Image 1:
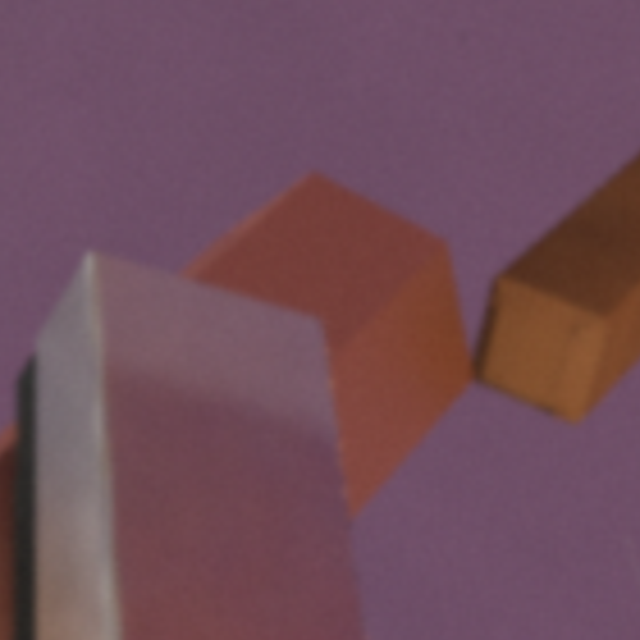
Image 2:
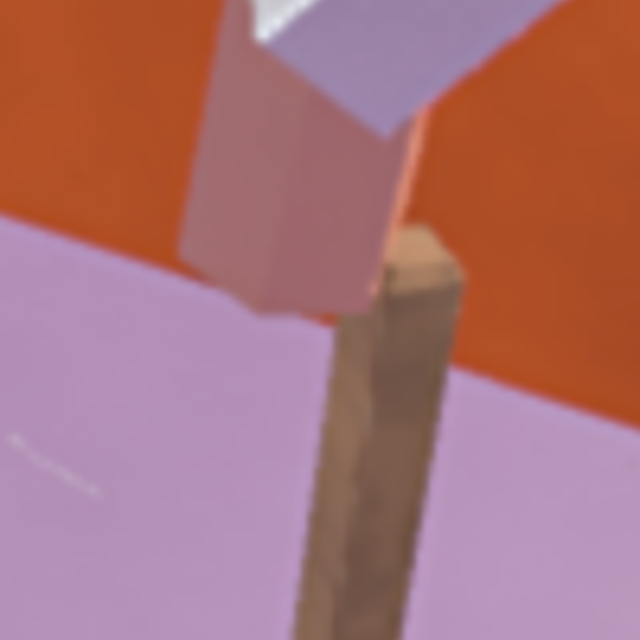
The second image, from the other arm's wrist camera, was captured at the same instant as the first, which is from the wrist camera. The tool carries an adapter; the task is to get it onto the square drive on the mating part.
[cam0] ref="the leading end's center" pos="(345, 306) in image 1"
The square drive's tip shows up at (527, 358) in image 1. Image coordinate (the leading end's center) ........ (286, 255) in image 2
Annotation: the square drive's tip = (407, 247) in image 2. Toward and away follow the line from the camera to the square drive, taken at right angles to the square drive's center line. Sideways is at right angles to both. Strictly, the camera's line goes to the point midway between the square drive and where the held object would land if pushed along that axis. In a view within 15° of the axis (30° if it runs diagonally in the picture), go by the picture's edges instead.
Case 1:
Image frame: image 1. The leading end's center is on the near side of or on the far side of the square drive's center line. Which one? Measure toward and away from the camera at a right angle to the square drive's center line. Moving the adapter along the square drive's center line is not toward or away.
Far side
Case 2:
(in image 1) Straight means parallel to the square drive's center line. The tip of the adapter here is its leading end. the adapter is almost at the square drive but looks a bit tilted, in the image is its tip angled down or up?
its tip is angled up.
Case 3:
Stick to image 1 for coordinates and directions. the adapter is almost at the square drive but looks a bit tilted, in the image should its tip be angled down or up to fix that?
its tip should be angled down.
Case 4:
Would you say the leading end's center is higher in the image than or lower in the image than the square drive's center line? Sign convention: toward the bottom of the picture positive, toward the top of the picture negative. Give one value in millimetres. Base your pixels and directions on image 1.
-8.0
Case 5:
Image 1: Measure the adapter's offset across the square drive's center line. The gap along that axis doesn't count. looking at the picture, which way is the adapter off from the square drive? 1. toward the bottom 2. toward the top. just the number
2
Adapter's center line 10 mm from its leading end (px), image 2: (312, 135)
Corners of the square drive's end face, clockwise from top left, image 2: (357, 231), (425, 220), (458, 262), (389, 275)
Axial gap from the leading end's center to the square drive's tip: 1.5 mm
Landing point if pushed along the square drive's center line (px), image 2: (283, 273)
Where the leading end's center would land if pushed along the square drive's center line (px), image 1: (359, 295)
